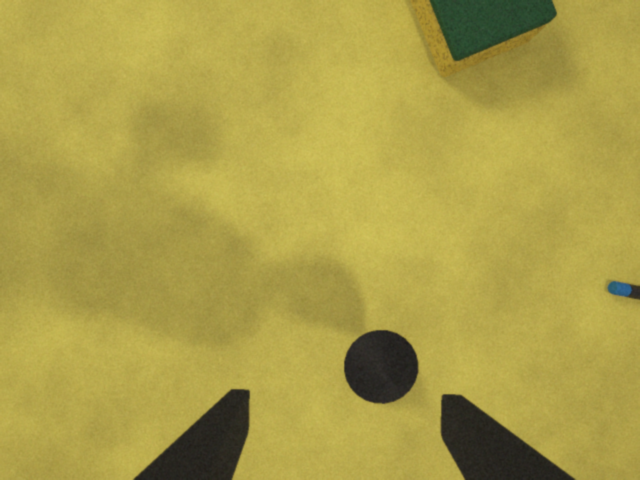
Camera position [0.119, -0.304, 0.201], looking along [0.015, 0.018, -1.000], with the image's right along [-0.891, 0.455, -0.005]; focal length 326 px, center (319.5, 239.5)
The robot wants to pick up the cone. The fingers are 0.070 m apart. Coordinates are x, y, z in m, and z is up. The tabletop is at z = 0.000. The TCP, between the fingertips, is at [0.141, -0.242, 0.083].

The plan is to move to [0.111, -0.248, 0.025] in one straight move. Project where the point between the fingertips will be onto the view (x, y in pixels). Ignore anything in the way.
[381, 318]

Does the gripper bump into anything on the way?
No
